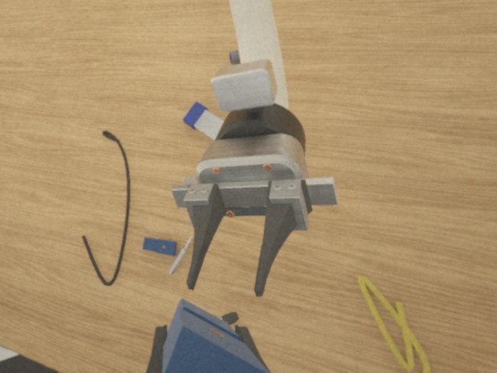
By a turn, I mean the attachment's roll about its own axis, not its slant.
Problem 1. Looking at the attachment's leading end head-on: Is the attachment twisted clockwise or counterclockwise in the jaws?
counterclockwise
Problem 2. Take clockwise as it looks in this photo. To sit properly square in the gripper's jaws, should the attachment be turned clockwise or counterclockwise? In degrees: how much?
25.4° counterclockwise
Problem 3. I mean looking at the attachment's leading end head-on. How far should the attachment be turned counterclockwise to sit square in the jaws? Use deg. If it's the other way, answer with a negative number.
-25.4
